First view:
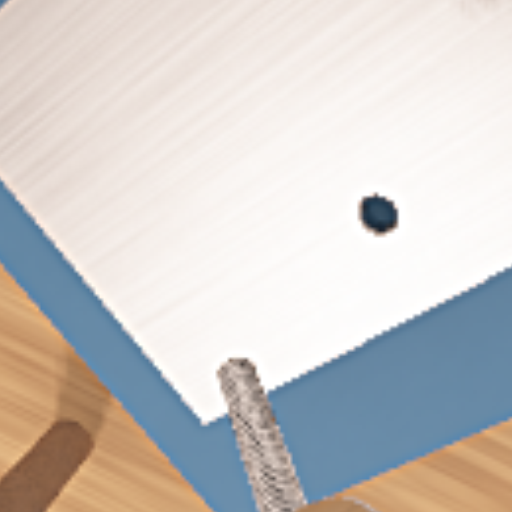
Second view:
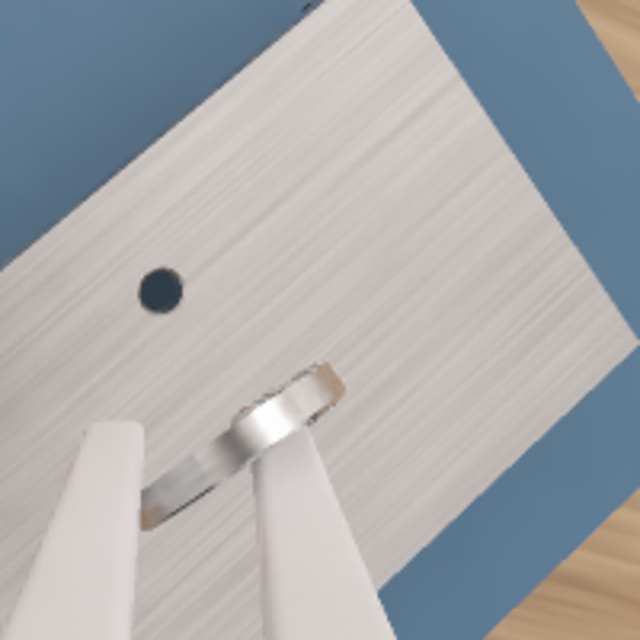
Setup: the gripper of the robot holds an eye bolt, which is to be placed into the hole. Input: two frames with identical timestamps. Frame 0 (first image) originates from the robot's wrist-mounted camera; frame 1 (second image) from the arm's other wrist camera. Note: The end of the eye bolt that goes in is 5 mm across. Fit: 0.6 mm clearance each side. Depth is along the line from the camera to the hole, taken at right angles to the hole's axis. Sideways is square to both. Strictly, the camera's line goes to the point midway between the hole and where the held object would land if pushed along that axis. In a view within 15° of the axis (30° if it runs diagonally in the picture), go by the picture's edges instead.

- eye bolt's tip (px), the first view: x=236, y=372
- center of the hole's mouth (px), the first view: x=378, y=215
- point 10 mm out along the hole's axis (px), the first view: x=358, y=244
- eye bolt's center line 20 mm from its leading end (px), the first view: x=274, y=481
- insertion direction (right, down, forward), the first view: [0.31, -0.57, 0.76]
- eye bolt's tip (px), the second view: x=320, y=385
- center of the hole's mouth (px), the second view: x=162, y=292
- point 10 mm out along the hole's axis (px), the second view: x=184, y=302
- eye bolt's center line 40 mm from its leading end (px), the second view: x=227, y=453
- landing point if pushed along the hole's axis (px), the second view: x=175, y=315
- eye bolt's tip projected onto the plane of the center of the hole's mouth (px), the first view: x=366, y=193
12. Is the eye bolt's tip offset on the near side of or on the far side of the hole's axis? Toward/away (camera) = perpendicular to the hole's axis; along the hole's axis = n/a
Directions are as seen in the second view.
far side
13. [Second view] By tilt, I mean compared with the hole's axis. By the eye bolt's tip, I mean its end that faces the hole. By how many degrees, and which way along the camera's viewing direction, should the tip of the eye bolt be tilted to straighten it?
32° toward the camera
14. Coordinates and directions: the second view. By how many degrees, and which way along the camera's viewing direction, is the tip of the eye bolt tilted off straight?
32° away from the camera
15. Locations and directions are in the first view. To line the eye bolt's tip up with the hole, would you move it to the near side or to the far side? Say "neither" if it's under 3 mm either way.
neither
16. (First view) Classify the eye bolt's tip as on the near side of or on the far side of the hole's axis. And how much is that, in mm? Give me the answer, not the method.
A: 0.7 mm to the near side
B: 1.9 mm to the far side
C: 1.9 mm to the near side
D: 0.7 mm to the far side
C
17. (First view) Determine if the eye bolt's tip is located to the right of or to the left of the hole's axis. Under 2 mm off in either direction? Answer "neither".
left
